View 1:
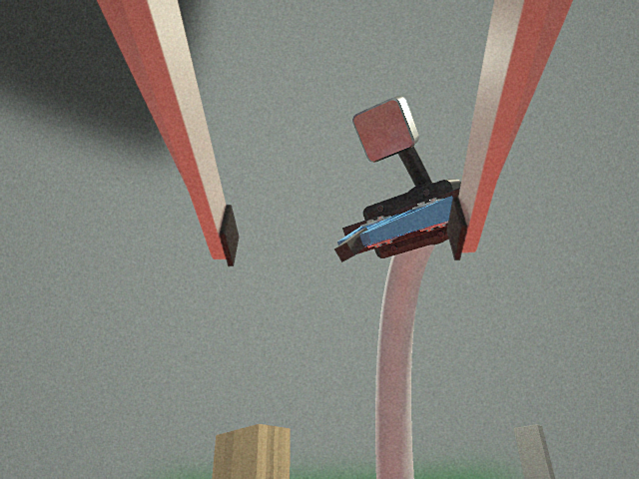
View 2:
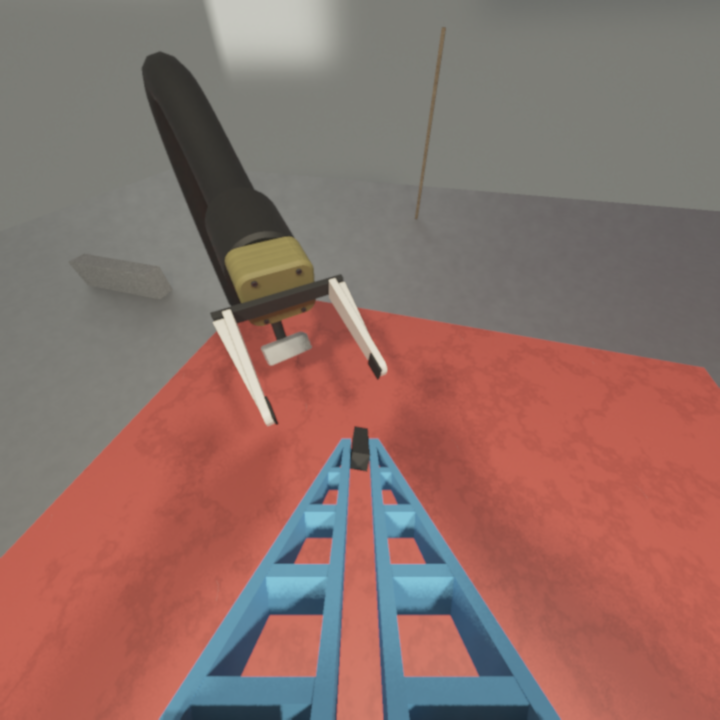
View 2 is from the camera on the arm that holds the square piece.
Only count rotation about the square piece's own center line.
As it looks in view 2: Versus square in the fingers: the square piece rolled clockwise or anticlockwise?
Clockwise
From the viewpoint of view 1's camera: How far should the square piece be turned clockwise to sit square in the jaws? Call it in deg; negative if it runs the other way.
+10
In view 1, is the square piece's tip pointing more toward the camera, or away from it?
Toward
